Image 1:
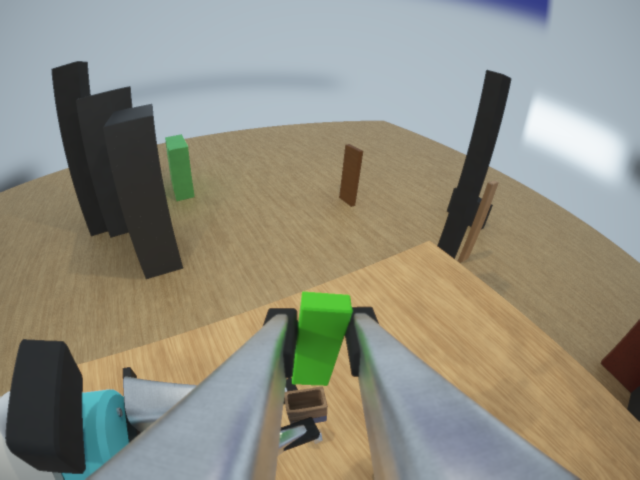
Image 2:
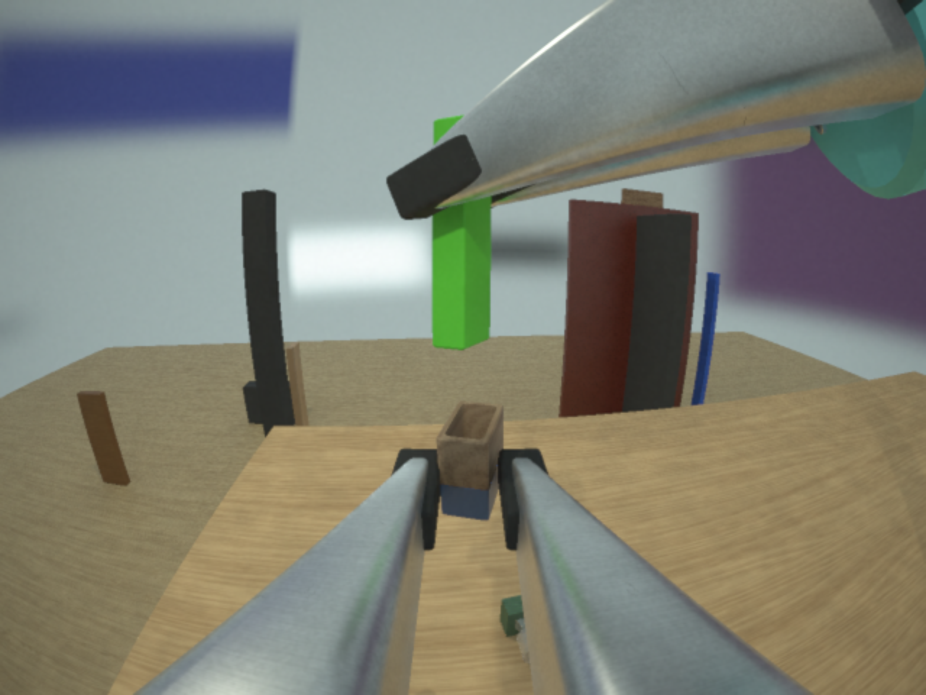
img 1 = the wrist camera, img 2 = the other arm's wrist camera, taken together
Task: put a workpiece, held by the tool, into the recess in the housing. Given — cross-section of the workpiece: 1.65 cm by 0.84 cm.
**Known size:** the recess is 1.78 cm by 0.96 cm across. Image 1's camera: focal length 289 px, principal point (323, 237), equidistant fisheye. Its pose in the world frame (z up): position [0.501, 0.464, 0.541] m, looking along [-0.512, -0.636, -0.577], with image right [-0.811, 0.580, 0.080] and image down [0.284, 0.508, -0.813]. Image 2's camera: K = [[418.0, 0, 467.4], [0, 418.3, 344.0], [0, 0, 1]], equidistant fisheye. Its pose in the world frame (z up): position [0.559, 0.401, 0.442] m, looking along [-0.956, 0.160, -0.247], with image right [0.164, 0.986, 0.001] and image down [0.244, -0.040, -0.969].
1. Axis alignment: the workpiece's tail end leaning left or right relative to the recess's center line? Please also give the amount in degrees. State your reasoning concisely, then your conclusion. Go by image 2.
Tip at (462, 343)
30 mm back along its center line: (463, 219)
If it were straight, that would be at (458, 218)
The difference has a component of 4.2 px right
At about 4.28 px/mm, that's 4.2 / 4.28 = 1.0 mm
Its tail end leans asin(1.0 / 30) = 2° that way, so its tip points left
=> right, 2 deg
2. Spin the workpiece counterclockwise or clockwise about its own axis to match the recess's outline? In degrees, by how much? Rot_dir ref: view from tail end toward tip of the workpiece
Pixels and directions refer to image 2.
counterclockwise, 10 deg
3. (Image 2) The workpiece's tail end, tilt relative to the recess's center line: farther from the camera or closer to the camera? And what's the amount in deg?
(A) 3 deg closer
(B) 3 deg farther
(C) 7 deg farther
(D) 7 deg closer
C
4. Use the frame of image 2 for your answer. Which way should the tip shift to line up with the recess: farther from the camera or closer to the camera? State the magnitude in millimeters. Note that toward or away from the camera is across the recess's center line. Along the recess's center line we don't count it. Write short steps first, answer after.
Image 2: tip at (462, 343), recess at (472, 419)
Image 1: tip at (310, 377), recess at (305, 399)
Let g be the gap along the axis, d the offset away from image 2's camera, and s the offset to the right in image 2
s ≈ -1.9 mm
In image 2 it looks 18.6 mm out along the axis: 0.88 g + 0.48 d = 18.6
In image 1 it looks 3.3 mm across the axis (right is positive): 0.95 d + 0.33 s = 3.3
Solving: g = 18.9 mm, d = 4.1 mm
=> closer, 4.1 mm
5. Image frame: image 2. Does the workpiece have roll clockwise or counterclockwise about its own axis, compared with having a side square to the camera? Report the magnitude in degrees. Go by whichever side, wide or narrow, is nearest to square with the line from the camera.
clockwise, 25 deg
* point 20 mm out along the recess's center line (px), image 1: (303, 383)
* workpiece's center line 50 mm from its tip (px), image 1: (325, 308)
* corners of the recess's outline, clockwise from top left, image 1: (286, 394), (320, 388), (324, 405), (289, 410)
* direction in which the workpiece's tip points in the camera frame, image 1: [-0.14, 0.82, 0.55]
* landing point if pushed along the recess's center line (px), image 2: (464, 412)
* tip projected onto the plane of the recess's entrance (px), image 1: (311, 393)
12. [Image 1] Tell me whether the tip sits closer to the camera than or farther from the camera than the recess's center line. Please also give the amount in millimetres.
farther, 3.2 mm
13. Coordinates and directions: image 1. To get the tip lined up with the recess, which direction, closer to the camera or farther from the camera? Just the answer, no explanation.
closer
